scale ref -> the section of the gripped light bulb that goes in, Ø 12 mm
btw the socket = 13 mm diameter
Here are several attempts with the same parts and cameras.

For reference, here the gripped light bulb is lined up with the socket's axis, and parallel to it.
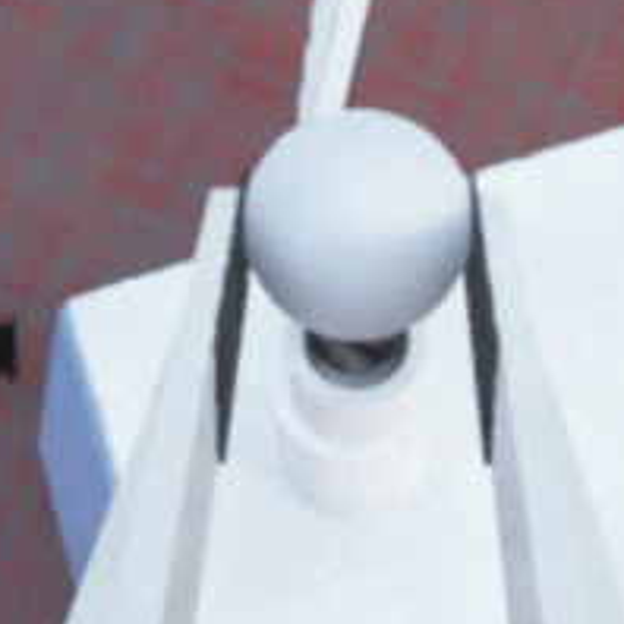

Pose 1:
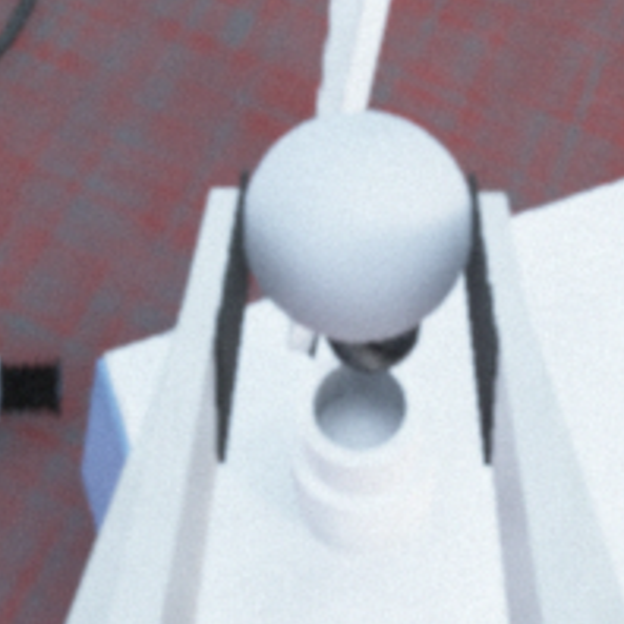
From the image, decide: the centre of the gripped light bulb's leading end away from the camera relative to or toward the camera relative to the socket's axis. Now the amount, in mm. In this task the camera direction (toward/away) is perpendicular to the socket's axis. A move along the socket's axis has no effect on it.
Toward, 1.2 mm

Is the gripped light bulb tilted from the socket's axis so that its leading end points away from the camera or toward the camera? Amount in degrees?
0°

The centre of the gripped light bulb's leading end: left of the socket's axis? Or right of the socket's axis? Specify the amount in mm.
Right, 2.1 mm

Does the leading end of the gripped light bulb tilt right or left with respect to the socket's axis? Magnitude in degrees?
Right, 3°
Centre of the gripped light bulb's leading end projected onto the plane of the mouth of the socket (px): (375, 413)
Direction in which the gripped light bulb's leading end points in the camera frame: [0.05, 0.51, 0.86]
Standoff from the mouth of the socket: 28.4 mm

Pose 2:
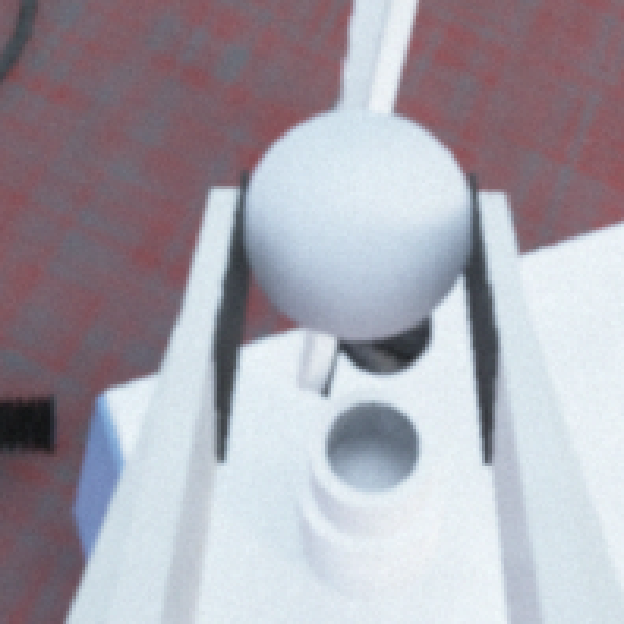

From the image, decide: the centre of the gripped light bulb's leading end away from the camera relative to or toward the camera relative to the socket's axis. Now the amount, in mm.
Away, 3.1 mm

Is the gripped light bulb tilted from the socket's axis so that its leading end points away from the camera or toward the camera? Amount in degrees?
0°

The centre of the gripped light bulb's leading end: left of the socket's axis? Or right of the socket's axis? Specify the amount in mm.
Right, 0.9 mm

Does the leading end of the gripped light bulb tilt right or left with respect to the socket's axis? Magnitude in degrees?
Right, 7°
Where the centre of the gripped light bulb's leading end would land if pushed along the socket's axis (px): (380, 425)
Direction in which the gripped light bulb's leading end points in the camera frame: [0.10, 0.53, 0.84]
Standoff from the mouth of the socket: 29.7 mm

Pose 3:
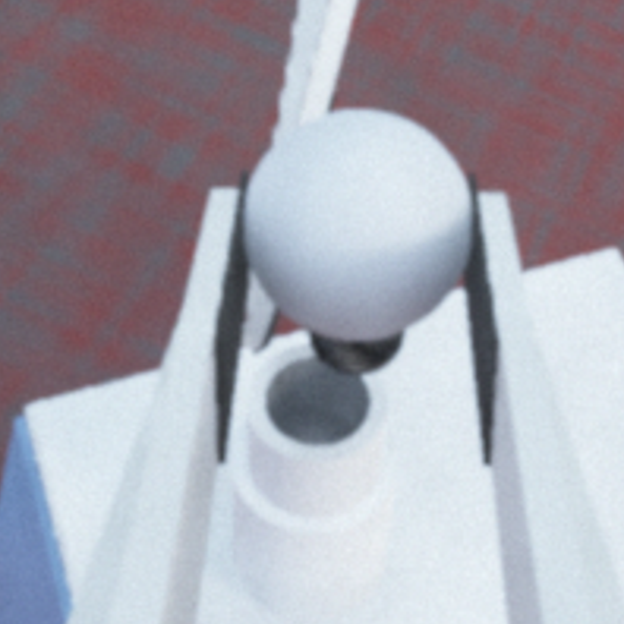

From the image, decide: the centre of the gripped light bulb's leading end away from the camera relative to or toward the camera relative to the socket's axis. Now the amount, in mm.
Away, 3.5 mm

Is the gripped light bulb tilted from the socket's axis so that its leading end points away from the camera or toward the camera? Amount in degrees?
Away, 12°

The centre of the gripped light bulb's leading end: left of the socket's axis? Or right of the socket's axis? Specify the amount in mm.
Right, 4.1 mm

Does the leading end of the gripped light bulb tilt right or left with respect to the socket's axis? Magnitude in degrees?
Right, 2°
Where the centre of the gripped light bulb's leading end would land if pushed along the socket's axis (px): (352, 378)
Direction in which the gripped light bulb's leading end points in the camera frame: [-0.03, 0.53, 0.85]
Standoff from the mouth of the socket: 9.6 mm

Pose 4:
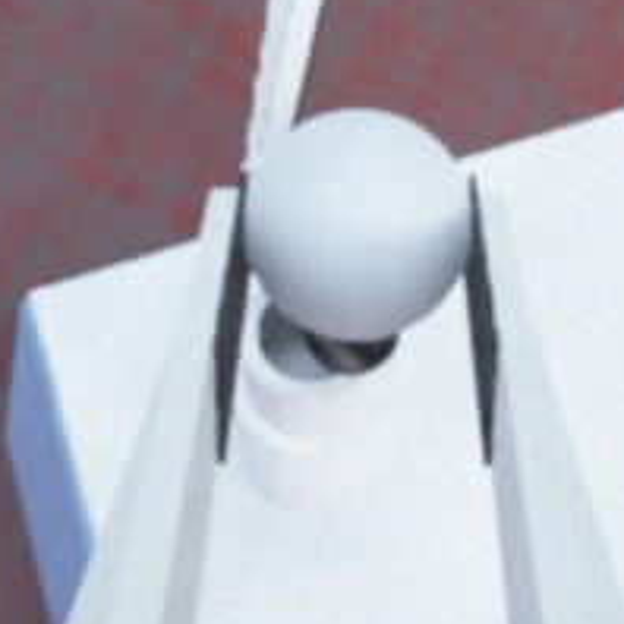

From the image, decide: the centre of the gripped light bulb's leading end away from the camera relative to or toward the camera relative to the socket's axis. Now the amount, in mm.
Toward, 0.3 mm

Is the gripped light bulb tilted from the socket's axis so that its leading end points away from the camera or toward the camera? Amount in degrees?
0°

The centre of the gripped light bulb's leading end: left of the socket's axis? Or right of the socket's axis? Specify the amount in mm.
Right, 4.8 mm

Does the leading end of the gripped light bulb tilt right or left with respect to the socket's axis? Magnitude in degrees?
Left, 1°
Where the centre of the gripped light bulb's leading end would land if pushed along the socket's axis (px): (351, 332)
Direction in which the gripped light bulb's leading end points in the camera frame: [-0.05, 0.53, 0.85]
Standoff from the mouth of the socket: 0.3 mm

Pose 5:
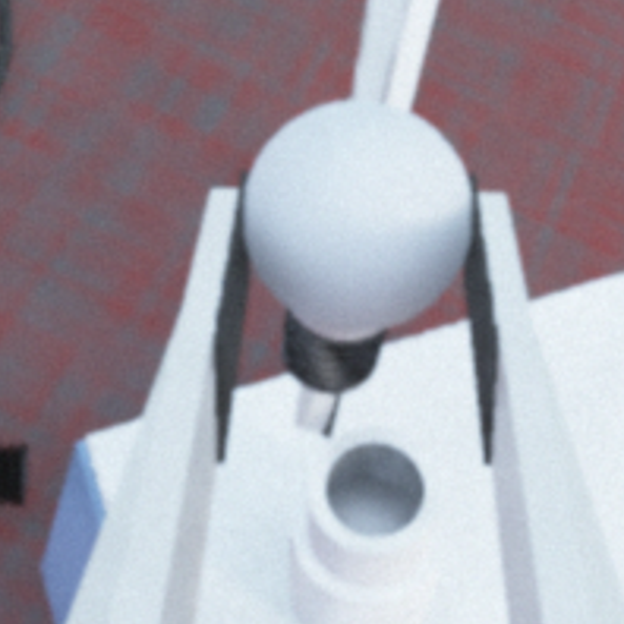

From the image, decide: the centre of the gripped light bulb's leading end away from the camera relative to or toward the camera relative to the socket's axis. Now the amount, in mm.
Away, 5.2 mm

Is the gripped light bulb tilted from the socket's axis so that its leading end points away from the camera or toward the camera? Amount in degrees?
Toward, 6°

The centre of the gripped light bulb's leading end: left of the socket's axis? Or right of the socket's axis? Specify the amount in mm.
Left, 7.4 mm

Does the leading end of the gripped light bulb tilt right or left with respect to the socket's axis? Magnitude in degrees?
Left, 4°
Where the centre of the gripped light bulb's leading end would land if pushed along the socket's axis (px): (322, 444)
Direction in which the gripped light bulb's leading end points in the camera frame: [-0.14, 0.65, 0.75]
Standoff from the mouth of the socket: 25.8 mm

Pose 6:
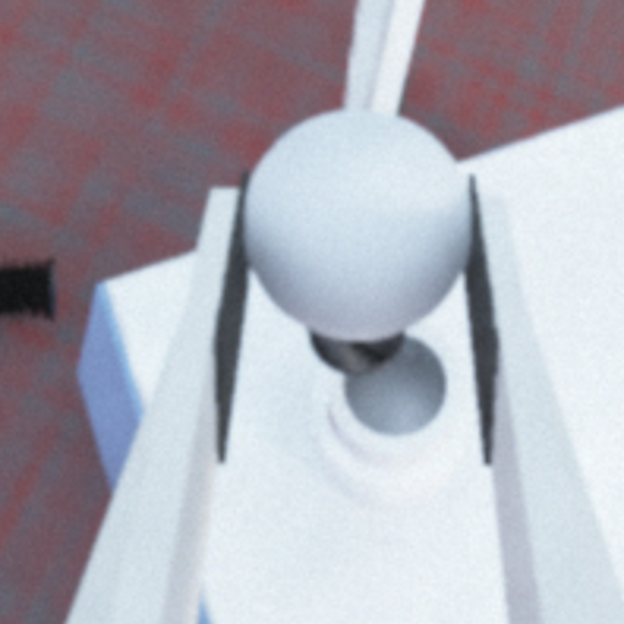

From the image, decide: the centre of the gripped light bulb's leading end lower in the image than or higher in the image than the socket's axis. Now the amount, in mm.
Higher, 4.2 mm

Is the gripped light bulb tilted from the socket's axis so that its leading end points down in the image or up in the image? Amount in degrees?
Down, 11°

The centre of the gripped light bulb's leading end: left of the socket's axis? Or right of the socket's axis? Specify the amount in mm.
Left, 4.8 mm

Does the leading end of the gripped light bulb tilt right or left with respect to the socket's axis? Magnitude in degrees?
0°
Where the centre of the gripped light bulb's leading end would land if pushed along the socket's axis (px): (356, 350)
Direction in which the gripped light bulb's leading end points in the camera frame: [-0.03, 0.53, 0.85]

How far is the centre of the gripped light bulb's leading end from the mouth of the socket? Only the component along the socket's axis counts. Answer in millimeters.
Can't tell exactly when looking along the axis: probably 3 to 23 mm. A look from the side would settle it.

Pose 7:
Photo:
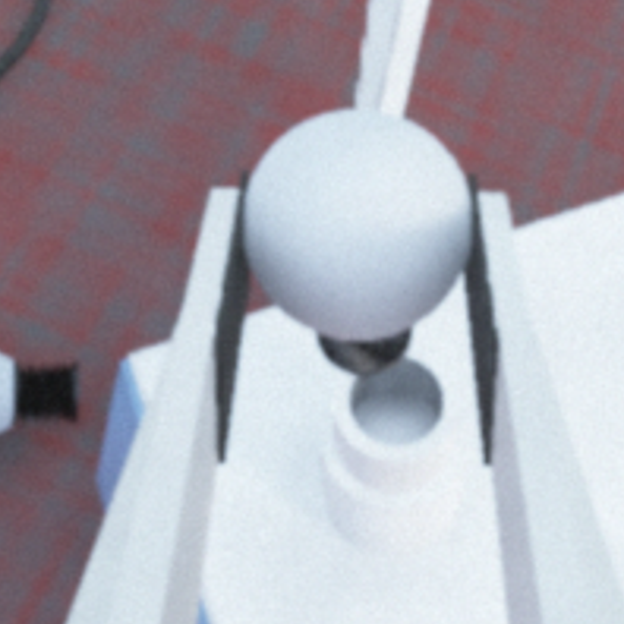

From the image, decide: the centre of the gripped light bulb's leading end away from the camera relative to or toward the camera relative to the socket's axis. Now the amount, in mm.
Toward, 2.6 mm

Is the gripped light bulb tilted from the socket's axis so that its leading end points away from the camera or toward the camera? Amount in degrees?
0°

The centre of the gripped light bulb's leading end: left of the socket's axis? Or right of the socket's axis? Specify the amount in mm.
Left, 4.3 mm

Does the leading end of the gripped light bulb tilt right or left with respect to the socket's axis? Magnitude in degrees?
Right, 2°
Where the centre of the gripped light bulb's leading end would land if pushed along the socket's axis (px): (364, 418)
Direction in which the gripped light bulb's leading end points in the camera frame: [0.01, 0.53, 0.85]
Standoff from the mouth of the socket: 27.2 mm
